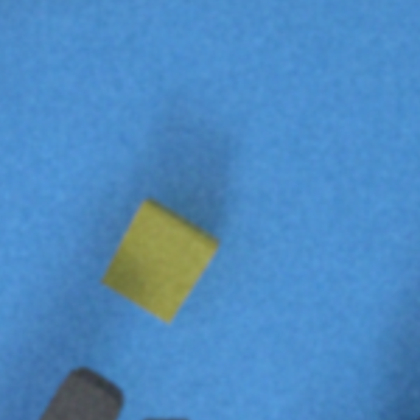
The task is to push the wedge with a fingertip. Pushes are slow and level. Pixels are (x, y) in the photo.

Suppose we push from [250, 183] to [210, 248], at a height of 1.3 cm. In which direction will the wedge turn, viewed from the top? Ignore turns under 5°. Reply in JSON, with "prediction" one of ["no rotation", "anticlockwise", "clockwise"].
{"prediction": "clockwise"}
